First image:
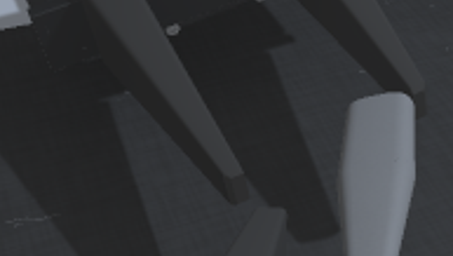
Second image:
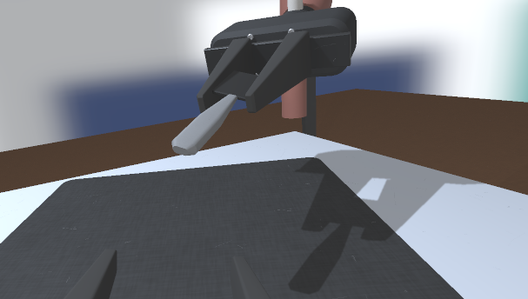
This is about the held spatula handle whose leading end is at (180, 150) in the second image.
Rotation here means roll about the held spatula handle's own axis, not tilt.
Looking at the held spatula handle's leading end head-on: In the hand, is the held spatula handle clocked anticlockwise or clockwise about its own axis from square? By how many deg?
15° clockwise
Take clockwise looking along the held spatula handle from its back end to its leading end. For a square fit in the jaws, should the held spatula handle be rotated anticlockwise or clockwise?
Clockwise
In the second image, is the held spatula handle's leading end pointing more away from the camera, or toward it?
Toward
